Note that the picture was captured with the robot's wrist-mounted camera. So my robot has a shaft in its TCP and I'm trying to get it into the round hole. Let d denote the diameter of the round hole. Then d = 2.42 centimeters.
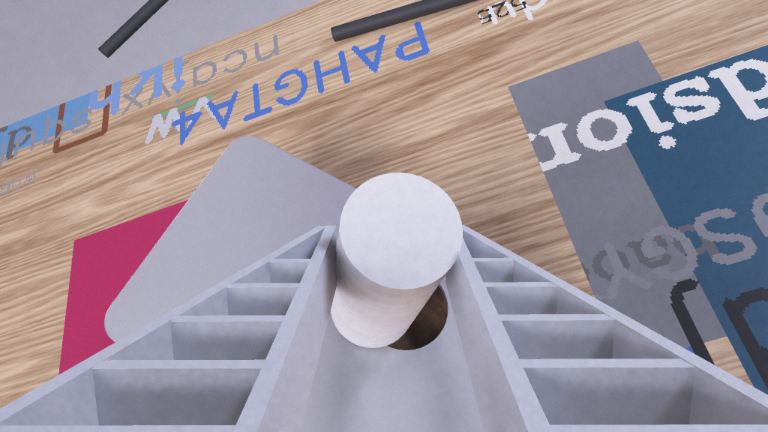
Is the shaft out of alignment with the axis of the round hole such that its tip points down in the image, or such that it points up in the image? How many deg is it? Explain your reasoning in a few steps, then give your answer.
Tip at [372, 305]
50 mm back along its center line: [393, 250]
If it were straight, that would be at [365, 251]
The difference has a component of 1.3 px up in the image
At about 4.52 px/mm, that's 1.3 / 4.52 = 0.3 mm
Its rear end leans asin(0.3 / 50) = 0° that way
Answer: 0°
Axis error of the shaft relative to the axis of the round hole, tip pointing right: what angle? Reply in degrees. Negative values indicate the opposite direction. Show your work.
Tip at [372, 305]
50 mm back along its center line: [393, 250]
If it were straight, that would be at [365, 251]
The difference has a component of 28.3 px right
At about 4.75 px/mm, that's 28.3 / 4.75 = 6.0 mm
Its rear end leans asin(6.0 / 50) = 7° that way, so its tip points left
Answer: -7
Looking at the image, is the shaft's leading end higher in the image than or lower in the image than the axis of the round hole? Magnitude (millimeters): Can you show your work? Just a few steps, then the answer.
Tip at [372, 305], round hole at [405, 307]
Gap along the axis ≈ 1.6 mm
Pushed straight in, it lands at [372, 307]
Its miss has a component of 0.7 px up in the image
Scale that way ≈ 3.44 px/mm
Offset = 0.7 / 3.44 = 0.2 mm
Answer: higher, 0.2 mm
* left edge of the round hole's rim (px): [363, 307]
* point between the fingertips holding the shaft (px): [391, 254]
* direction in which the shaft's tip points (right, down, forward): [-0.11, 0.37, 0.92]
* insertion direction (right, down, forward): [0.01, 0.36, 0.93]
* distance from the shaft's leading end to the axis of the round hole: 9.5 mm
